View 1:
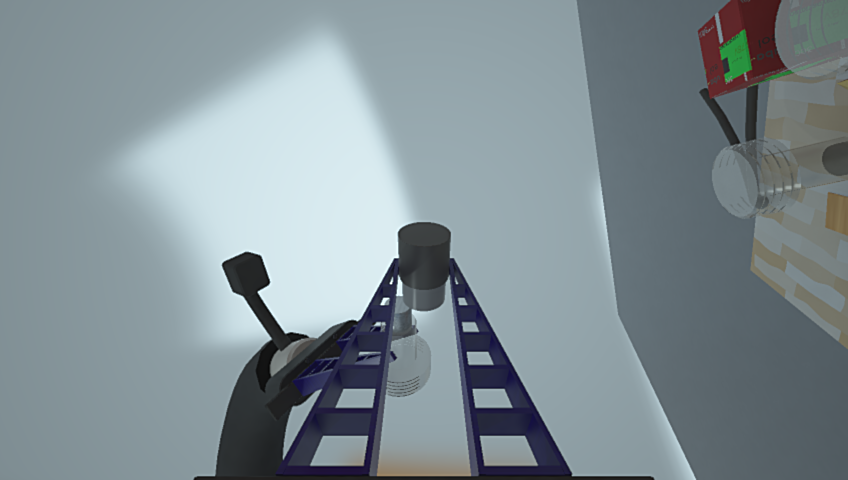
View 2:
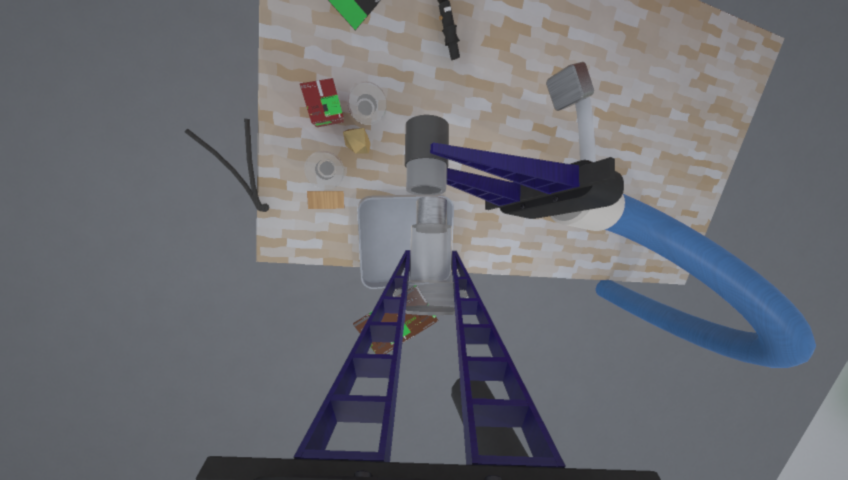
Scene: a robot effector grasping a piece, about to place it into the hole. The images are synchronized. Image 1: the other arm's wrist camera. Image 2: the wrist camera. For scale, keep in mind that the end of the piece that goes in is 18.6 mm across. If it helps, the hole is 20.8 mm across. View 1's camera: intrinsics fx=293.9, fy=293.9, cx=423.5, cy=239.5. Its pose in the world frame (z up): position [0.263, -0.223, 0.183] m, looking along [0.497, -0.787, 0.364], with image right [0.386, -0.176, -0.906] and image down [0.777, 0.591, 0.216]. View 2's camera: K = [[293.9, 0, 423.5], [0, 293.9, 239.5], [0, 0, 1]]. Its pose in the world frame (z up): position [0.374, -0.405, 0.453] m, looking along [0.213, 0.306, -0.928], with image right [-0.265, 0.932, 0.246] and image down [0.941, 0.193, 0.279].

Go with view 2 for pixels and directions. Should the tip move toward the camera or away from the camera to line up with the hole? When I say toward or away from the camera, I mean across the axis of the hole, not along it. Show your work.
View 2: tip at (431, 200), hole at (426, 190)
View 1: tip at (397, 304), hole at (423, 297)
Let g be the gap along the axis, d the offset away from view 2's camera, and s the offset to the right in view 2
s ≈ 3.8 mm
In view 2 it looks 5.6 mm out along the axis: 0.96 g + 0.27 d = 5.6
In view 1 it looks -17.3 mm across the axis (right is positive): 0.87 d - 0.5 s = -17.3
Solving: g = 10.8 mm, d = -17.7 mm
So: Away
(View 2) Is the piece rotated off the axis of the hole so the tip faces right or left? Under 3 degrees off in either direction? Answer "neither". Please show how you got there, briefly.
Tip at (431, 200)
50 mm back along its center line: (430, 282)
If it were straight, that would be at (430, 282)
The difference has a component of 0.0 px left
At about 1.68 px/mm, that's 0.0 / 1.68 = 0.0 mm
Its back end leans asin(0.0 / 50) = 0° that way
So: neither
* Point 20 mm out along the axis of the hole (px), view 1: (423, 320)
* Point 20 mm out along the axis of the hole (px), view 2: (425, 219)
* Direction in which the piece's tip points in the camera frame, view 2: [0.02, -0.99, 0.11]
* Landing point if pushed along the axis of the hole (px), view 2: (432, 182)
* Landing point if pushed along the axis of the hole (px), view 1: (397, 291)
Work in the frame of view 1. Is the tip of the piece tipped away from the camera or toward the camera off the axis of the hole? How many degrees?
0 degrees
